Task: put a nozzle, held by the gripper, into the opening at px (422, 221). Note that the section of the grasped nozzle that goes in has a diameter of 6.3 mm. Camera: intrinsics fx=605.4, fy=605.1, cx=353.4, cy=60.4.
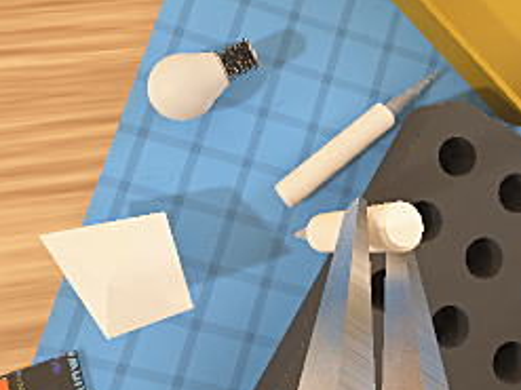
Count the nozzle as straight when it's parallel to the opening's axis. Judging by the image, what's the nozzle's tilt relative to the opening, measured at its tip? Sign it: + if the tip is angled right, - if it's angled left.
-12°
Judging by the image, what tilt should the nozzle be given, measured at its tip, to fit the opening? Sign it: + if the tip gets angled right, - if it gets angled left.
12°
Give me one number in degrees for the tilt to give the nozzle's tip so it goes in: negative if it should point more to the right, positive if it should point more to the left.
-12°
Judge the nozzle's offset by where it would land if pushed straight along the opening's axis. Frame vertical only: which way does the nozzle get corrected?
Toward the top
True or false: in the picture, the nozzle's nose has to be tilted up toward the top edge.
True
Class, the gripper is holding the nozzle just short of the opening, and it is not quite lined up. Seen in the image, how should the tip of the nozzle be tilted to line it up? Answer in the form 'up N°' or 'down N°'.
up 9°
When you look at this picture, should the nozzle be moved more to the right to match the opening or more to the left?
right
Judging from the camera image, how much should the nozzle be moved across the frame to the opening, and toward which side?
40 mm toward the right
